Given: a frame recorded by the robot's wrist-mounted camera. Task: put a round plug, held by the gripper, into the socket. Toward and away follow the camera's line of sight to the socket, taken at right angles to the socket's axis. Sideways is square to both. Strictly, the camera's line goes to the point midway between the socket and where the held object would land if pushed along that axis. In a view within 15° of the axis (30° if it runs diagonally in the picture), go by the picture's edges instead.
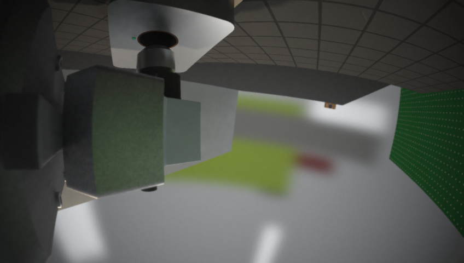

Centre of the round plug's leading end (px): (156, 50)
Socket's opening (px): (157, 40)
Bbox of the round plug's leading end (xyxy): [142, 44, 169, 55]
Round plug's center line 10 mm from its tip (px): (155, 69)
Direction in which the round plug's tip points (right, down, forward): [-0.06, -1.00, -0.07]
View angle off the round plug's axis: 67.6°
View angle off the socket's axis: 62.6°
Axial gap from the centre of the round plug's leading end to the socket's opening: 5.9 mm
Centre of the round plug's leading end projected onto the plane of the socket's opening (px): (157, 39)

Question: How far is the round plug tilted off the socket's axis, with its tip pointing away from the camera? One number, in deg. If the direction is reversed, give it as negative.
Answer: -2.0

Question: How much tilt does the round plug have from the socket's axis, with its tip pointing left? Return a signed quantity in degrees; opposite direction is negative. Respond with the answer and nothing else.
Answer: 4.6

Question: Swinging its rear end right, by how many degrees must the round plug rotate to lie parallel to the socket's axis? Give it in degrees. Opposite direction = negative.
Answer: -4.6
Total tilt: 5.1°
